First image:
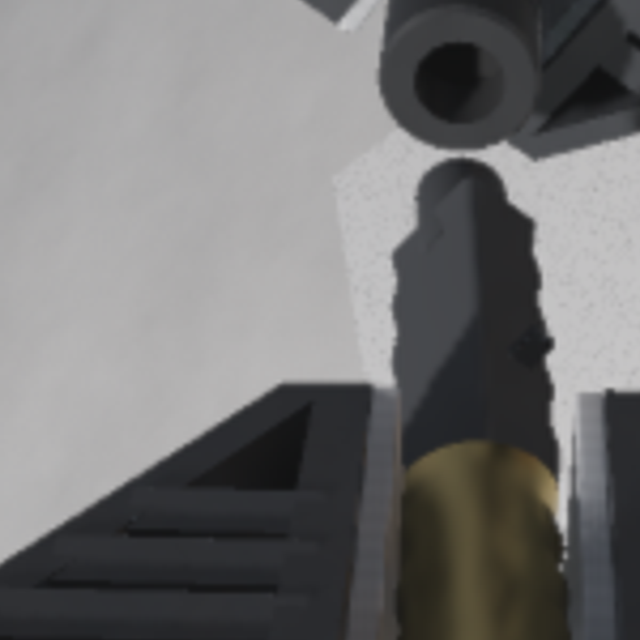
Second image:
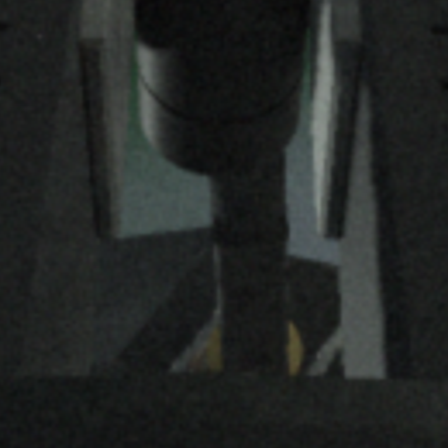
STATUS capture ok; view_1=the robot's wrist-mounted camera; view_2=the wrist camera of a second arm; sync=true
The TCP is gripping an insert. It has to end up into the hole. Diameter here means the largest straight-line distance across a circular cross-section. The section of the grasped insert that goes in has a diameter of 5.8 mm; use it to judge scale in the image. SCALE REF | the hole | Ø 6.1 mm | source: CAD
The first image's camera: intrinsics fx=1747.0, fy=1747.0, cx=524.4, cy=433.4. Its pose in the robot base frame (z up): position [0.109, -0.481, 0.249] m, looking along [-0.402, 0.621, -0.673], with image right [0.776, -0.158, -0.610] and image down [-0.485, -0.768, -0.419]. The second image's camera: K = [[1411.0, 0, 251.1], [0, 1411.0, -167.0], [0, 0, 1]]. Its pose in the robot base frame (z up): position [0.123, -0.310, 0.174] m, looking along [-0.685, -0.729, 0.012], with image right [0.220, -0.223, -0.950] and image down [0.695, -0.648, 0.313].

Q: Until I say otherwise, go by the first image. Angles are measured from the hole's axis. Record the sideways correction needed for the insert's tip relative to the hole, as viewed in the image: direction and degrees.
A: Right, 3.2°
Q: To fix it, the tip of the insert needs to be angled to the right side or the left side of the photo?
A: It needs to be angled to the right side.
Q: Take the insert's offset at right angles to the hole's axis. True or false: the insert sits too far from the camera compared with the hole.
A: True
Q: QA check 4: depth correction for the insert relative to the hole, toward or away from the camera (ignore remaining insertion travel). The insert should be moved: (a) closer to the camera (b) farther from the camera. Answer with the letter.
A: a
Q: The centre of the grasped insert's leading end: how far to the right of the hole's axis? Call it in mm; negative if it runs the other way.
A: 0
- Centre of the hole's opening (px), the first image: (459, 83)
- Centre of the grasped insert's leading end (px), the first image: (461, 194)
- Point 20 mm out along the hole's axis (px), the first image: (449, 252)
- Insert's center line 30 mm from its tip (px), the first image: (477, 515)
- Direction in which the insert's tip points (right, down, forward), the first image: [-0.06, -0.64, 0.77]
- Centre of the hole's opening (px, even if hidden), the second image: (220, 110)
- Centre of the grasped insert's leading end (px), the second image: (246, 158)
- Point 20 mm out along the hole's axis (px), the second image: (218, 256)
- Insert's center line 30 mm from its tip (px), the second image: (254, 354)
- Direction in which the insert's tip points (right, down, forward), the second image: [-0.02, -0.73, -0.68]
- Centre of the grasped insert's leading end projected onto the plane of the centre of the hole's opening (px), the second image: (249, 85)
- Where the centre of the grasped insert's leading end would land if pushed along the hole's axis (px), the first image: (465, 121)
